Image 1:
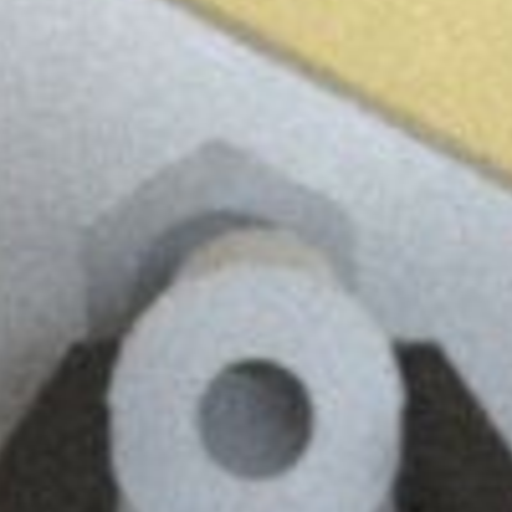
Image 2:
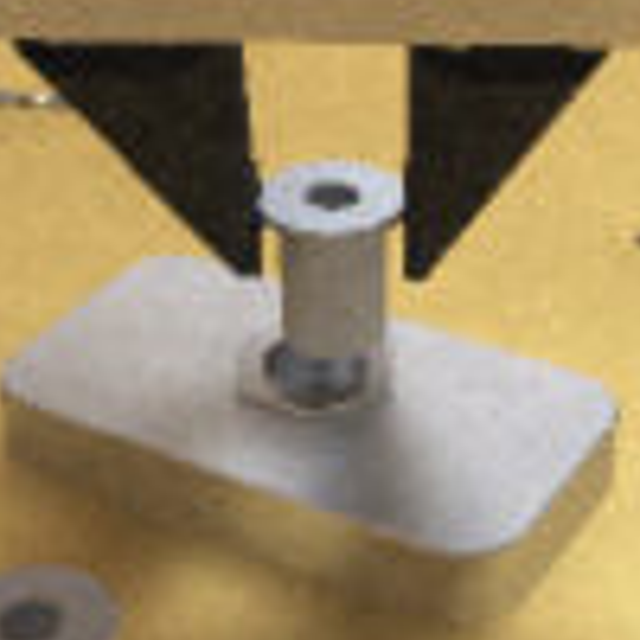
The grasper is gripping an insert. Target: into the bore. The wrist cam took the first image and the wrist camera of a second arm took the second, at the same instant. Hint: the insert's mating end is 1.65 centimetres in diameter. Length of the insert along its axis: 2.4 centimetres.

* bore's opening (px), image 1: [220, 303]
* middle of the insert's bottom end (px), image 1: [255, 325]
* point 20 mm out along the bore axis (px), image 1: [215, 372]
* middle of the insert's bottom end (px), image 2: [334, 330]
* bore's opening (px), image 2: [314, 361]
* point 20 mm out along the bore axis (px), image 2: [312, 253]
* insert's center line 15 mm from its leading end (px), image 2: [333, 248]
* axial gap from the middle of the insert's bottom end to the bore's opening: 6.1 mm
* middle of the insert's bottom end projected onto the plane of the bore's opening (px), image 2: [334, 362]
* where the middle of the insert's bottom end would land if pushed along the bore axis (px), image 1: [255, 306]

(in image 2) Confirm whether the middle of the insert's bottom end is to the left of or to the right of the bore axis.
right

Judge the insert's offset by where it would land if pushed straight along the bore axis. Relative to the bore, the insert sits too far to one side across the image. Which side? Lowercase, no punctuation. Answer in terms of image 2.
right

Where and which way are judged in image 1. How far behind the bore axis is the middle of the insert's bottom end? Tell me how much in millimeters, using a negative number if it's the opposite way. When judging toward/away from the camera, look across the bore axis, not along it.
0.1

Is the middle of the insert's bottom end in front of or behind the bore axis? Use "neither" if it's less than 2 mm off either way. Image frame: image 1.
neither

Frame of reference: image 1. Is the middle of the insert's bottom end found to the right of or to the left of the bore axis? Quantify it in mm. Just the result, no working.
3.3 mm right

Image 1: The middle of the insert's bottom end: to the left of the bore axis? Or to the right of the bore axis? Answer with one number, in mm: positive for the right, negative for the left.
3.3
